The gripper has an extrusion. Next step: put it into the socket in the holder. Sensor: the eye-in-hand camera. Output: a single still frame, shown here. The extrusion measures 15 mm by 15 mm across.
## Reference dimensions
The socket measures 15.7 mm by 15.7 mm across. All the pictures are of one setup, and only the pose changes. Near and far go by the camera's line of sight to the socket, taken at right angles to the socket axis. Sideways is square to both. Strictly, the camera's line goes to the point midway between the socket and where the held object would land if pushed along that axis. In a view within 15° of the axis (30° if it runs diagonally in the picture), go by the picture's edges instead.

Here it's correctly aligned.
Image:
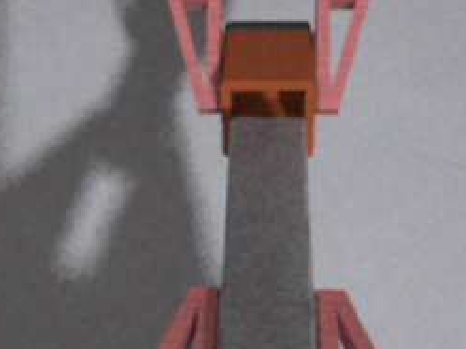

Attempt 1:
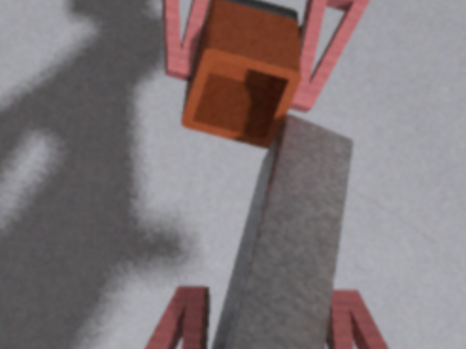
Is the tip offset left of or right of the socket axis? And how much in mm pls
13.5 mm right
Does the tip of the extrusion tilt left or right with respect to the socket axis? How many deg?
8.6 deg right
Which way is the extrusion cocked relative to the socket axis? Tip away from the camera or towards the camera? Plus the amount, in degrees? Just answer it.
1.5 deg away
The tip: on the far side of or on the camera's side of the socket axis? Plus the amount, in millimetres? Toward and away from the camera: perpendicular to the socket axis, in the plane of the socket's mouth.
12.1 mm to the far side

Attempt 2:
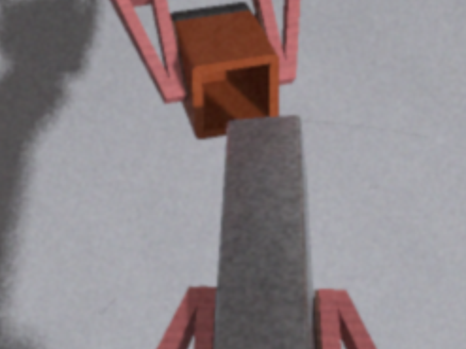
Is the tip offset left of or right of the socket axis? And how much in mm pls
1.2 mm right
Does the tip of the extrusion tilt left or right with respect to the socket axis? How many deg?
15.7 deg right
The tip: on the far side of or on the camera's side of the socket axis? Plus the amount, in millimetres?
1.0 mm to the camera's side

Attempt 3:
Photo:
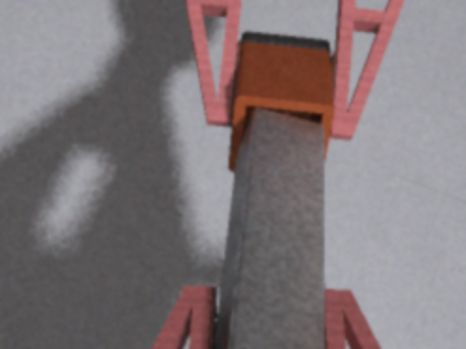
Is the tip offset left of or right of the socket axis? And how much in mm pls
0.0 mm
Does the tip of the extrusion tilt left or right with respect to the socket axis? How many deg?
1.6 deg right
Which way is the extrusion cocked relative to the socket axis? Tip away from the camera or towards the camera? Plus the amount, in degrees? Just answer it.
0.7 deg towards
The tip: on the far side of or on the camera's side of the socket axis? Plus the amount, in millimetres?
0.1 mm to the far side
